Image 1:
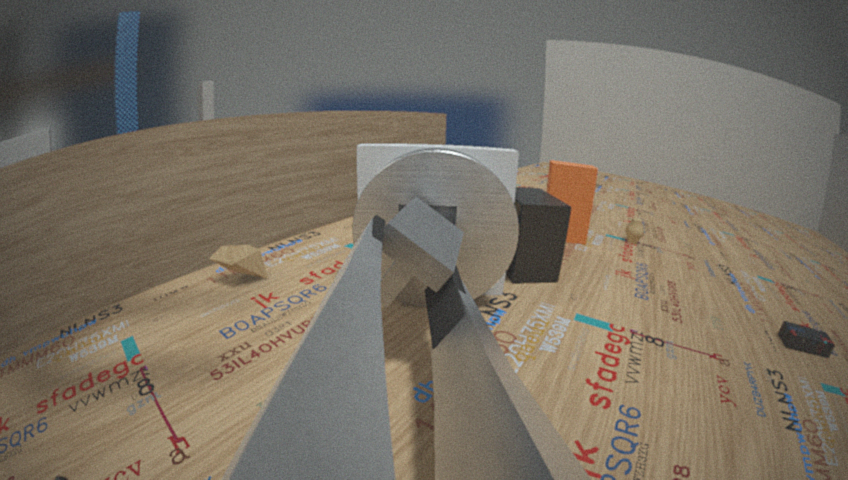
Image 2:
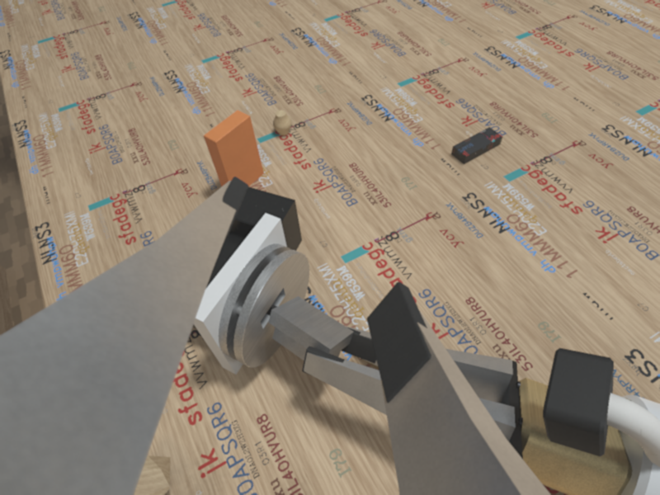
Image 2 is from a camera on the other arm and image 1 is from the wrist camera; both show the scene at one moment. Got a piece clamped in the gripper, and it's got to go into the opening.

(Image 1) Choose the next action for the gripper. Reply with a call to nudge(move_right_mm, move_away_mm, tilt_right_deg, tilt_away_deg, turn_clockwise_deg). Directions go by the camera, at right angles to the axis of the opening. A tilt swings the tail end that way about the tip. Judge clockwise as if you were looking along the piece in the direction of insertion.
nudge(1.8, -0.2, 9, 1, -34)
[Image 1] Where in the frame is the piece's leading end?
x=422, y=236
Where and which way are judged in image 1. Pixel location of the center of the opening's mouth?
x=426, y=232
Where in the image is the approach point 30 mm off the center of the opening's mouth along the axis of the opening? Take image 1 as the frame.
x=425, y=256
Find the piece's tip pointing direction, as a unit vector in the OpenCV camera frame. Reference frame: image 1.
[0.19, -0.34, 0.92]
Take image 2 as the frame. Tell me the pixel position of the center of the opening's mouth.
x=275, y=314
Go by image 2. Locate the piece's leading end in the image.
x=280, y=319
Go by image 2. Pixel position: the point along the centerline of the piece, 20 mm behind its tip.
x=303, y=335
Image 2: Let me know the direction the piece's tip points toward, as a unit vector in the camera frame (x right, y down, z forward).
[-0.80, -0.45, 0.41]
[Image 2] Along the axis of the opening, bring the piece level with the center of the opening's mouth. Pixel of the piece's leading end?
x=274, y=316
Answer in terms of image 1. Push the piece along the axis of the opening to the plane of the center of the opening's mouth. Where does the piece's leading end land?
x=423, y=232
